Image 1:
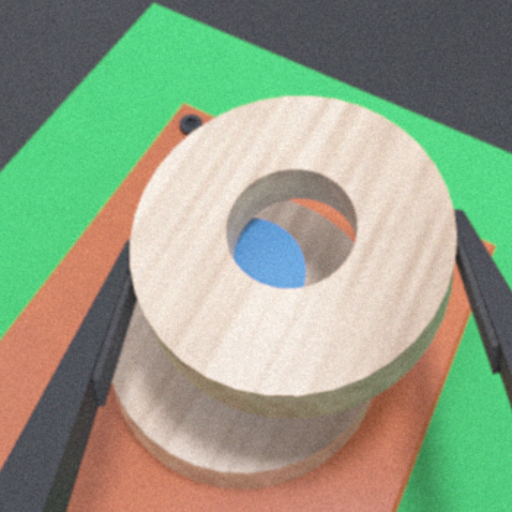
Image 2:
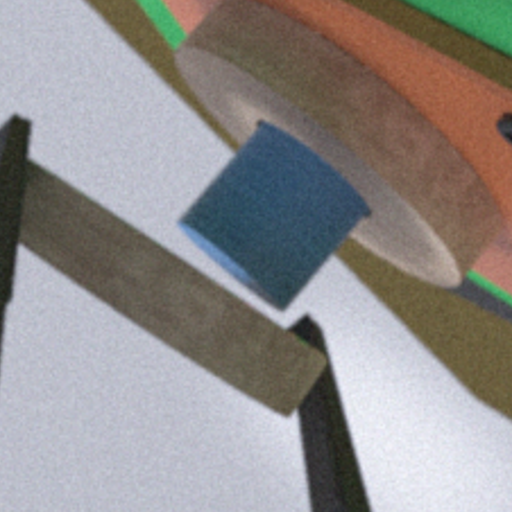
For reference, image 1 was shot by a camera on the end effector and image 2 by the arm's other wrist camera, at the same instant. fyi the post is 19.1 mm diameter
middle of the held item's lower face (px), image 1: [296, 254]
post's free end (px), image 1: [247, 269]
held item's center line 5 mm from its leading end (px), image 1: [293, 239]
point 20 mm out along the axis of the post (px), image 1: [248, 204]
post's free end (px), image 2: [229, 267]
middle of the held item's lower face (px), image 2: [171, 254]
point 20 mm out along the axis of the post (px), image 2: [133, 381]
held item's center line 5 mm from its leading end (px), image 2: [150, 285]
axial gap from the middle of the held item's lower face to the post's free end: 4 mm
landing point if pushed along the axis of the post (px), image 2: [190, 231]
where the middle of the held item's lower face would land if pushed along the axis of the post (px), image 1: [295, 266]

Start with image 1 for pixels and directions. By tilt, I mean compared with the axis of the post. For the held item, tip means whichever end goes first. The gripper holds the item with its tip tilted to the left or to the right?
The tip is tilted to the right.

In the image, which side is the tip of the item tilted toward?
Right

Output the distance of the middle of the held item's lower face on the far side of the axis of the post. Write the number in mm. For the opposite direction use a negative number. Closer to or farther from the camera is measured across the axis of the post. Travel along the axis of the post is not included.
+1

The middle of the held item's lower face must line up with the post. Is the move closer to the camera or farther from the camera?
closer

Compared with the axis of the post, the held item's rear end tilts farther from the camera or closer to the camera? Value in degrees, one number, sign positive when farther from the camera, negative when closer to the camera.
-0.4

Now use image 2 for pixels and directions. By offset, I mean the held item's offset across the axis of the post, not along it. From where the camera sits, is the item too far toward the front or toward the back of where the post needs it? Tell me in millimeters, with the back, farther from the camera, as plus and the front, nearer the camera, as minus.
-3 mm

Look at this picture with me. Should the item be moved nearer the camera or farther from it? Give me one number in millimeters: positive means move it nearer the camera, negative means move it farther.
-3 mm
